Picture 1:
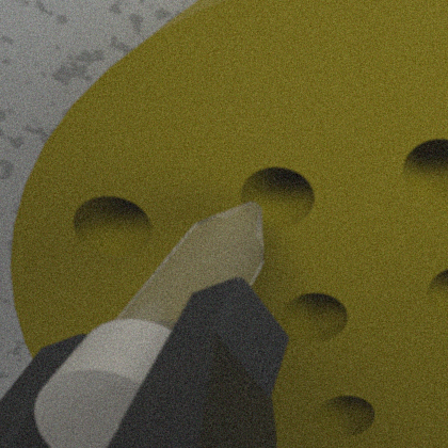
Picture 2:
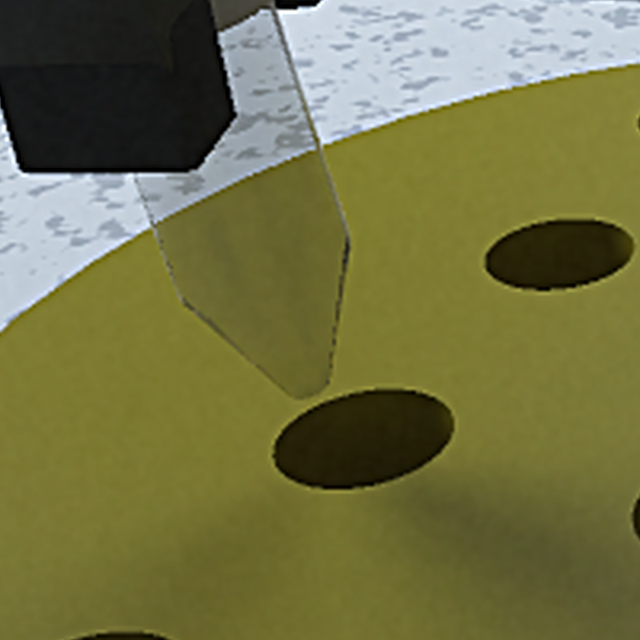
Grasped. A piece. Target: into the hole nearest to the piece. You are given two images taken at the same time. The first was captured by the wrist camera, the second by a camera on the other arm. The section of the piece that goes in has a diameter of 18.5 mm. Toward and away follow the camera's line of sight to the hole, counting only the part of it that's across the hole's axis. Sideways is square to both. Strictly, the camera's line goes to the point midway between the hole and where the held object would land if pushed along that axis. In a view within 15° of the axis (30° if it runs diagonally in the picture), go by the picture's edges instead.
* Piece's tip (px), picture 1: [252, 209]
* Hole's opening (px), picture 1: [277, 197]
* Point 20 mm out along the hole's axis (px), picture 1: [260, 249]
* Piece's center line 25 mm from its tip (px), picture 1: [206, 277]
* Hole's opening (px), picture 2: [364, 437]
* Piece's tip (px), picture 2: [308, 386]
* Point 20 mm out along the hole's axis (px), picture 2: [342, 283]
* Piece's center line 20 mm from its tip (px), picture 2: [255, 237]
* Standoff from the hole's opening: 8.4 mm
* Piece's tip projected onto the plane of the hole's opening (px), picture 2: [318, 450]
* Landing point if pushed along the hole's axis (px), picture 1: [260, 189]
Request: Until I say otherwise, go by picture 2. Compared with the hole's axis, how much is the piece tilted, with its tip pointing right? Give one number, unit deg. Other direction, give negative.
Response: 9
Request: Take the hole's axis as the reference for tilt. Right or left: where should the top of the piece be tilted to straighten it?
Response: right
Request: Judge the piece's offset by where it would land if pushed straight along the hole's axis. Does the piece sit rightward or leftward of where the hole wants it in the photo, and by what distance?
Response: Leftward, 5.1 mm
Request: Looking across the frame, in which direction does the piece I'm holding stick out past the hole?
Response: To the left.
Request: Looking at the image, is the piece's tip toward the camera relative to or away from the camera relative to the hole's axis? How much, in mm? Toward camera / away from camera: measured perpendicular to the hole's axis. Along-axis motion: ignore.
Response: 0.8 mm toward
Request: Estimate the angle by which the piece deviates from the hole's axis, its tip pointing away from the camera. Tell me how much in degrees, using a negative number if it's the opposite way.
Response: 2
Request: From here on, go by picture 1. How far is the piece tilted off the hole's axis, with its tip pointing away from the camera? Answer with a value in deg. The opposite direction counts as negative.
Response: 1
